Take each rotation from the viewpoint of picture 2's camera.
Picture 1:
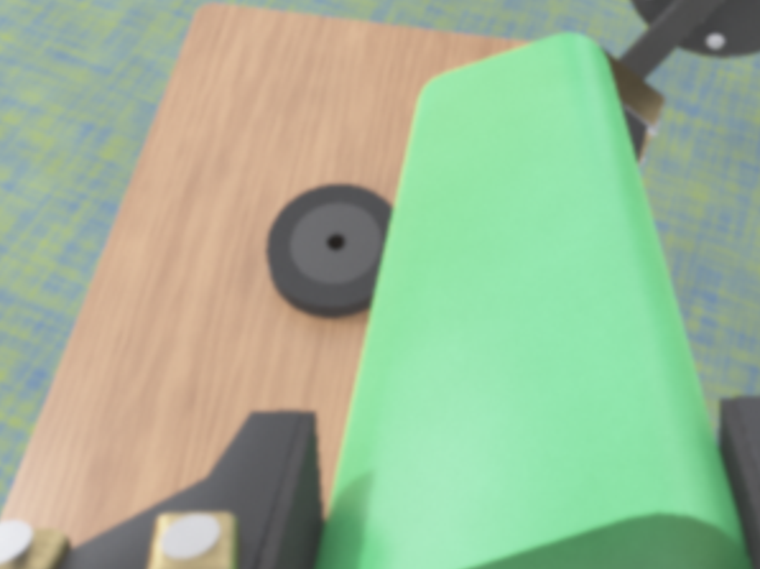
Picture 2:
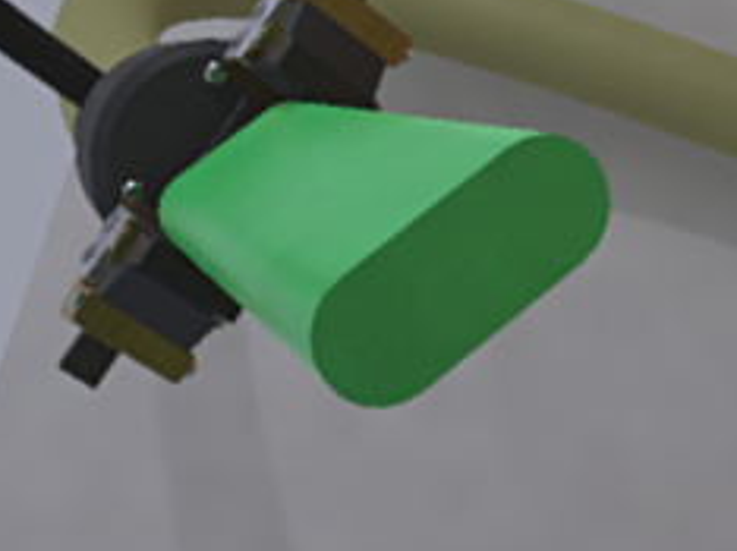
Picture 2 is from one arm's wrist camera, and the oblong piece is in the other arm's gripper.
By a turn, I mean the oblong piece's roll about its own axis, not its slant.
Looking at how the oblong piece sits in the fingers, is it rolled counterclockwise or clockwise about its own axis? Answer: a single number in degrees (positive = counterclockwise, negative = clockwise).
-19

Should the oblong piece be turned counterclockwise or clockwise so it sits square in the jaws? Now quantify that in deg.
Counterclockwise, 19 deg

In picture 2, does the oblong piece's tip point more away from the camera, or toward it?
Toward
